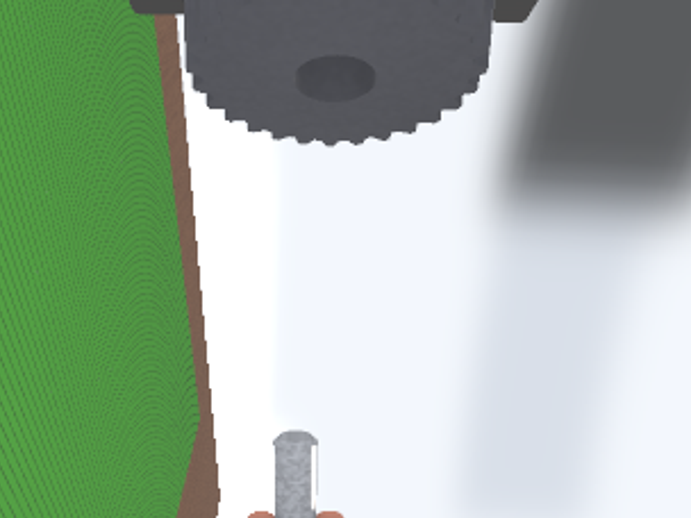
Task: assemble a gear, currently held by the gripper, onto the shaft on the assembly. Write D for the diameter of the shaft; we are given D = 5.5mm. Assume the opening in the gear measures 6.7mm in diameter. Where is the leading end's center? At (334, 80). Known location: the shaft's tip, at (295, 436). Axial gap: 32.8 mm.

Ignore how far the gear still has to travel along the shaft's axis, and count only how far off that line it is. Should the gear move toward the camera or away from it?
away
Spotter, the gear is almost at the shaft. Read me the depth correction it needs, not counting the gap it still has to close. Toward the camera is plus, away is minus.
-6.2 mm
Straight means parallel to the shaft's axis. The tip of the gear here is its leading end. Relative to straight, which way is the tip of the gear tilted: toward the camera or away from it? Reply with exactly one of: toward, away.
toward
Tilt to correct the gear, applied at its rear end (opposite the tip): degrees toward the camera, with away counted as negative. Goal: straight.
17.4°
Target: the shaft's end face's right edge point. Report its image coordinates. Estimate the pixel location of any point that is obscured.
(312, 436)
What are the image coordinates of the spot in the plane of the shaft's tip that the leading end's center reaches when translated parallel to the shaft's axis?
(323, 456)
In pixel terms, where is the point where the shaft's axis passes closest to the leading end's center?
(295, 93)
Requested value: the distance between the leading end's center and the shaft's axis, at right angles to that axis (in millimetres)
7.1 mm
